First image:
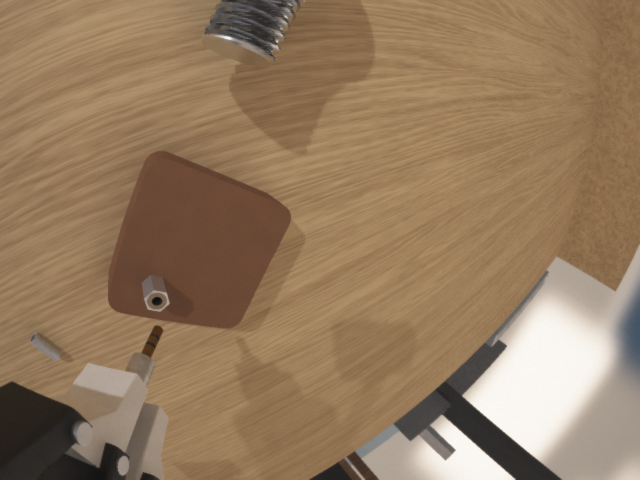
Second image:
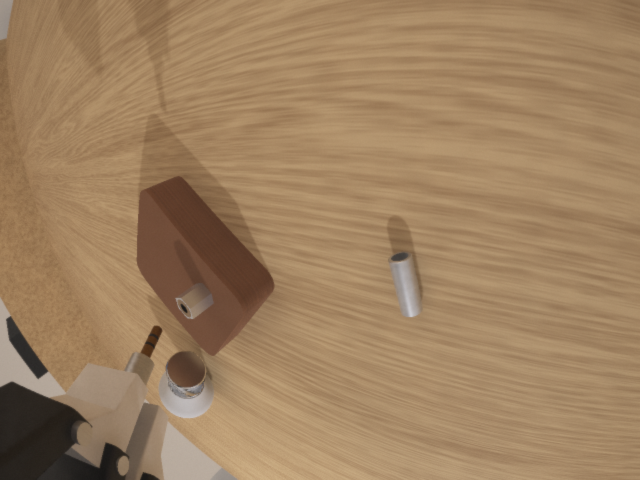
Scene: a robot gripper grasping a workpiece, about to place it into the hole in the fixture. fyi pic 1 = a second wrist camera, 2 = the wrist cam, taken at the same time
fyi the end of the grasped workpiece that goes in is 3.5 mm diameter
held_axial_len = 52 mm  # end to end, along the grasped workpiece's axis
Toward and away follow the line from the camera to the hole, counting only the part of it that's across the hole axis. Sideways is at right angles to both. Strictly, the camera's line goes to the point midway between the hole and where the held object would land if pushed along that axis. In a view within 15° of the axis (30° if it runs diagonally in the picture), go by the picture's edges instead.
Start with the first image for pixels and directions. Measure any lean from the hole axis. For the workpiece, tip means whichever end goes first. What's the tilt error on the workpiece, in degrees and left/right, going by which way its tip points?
32° right
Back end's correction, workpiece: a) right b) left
a
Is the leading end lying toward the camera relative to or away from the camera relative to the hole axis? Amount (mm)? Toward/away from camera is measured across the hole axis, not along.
Away, 1.5 mm
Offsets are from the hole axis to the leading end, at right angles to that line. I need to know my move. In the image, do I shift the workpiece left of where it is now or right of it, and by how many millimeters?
Right of it, 1.4 mm
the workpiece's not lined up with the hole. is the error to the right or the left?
to the left
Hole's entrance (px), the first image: [157, 301]
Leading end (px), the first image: [159, 328]
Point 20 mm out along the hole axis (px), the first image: [166, 338]
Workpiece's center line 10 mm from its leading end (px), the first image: [148, 350]
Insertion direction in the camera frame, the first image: [-0.54, -0.43, 0.72]
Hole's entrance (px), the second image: [184, 308]
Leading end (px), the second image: [158, 328]
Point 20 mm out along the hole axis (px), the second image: [140, 340]
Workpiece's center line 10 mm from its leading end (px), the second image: [147, 350]
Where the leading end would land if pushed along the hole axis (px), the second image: [185, 307]
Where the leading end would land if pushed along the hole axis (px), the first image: [153, 305]
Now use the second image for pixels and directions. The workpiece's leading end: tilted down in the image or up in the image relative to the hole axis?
Up
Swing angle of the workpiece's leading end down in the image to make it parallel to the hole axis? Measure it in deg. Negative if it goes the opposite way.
21
